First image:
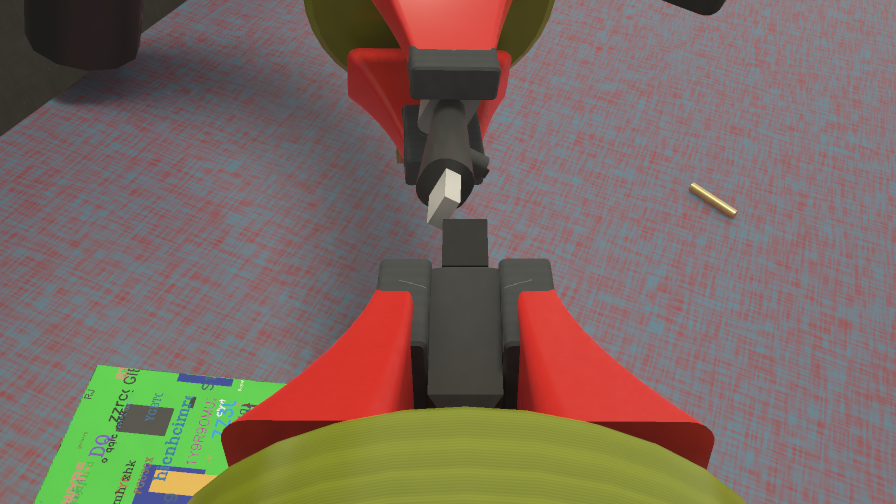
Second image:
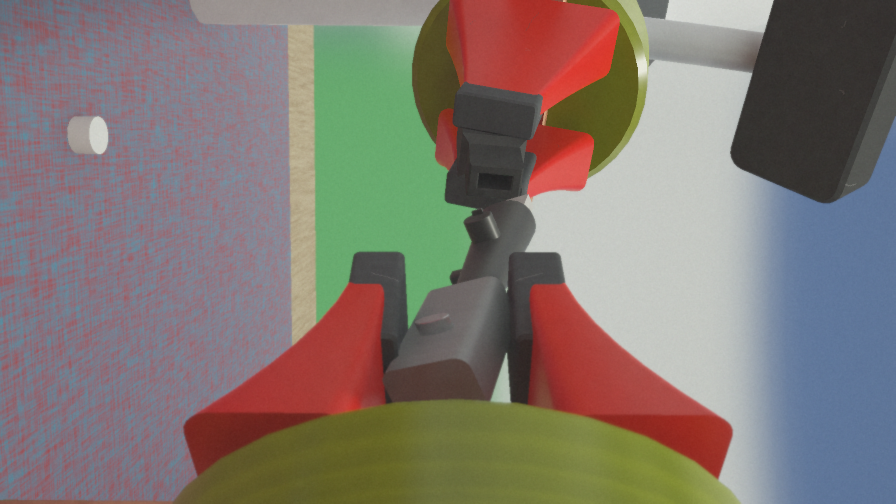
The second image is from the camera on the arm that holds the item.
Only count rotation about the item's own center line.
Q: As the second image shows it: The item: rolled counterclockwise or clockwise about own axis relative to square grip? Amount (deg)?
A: counterclockwise, 23°
